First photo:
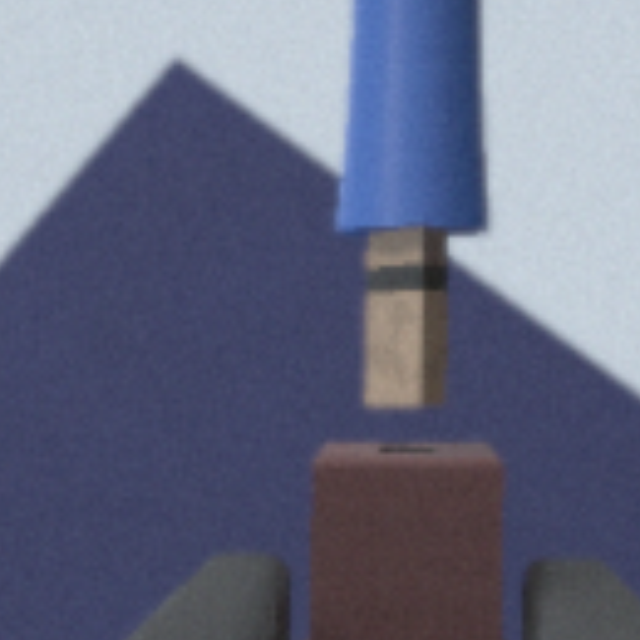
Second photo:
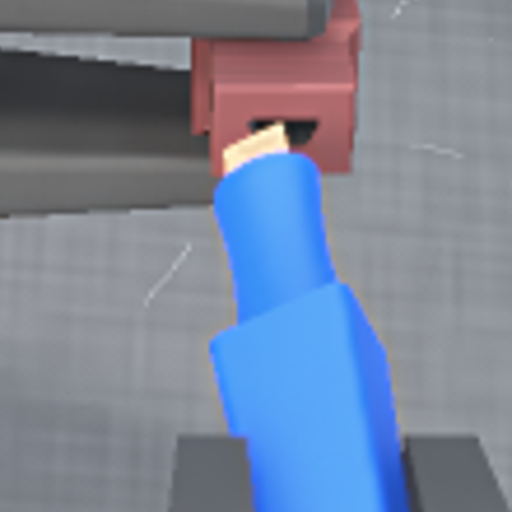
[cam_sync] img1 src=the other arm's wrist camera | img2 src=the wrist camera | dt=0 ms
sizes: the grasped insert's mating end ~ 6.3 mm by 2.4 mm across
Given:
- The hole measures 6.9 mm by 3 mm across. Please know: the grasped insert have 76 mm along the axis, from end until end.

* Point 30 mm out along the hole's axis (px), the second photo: (306, 293)

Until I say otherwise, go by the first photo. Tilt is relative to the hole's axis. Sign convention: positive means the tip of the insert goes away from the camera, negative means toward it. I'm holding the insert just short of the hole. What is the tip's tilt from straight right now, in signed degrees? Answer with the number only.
-2

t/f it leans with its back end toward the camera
false

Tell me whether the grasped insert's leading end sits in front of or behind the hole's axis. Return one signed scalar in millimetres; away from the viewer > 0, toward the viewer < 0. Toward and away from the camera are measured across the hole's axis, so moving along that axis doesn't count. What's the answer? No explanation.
-2.7

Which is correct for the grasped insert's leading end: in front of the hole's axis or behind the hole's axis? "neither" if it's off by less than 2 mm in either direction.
In front
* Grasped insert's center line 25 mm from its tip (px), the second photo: (283, 280)
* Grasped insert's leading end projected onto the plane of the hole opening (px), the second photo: (255, 133)
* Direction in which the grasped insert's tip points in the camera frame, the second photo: [-0.03, -0.56, 0.83]
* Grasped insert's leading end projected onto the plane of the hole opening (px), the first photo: (409, 452)
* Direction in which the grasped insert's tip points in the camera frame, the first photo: [-0.02, 0.99, -0.11]
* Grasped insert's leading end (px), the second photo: (257, 145)
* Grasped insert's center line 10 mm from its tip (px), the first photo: (413, 217)
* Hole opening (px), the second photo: (283, 132)
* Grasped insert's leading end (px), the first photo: (410, 406)

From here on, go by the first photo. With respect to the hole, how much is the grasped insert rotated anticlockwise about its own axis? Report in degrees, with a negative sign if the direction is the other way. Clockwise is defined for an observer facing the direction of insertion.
+27
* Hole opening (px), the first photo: (407, 449)

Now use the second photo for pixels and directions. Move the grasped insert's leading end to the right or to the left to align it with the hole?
Right
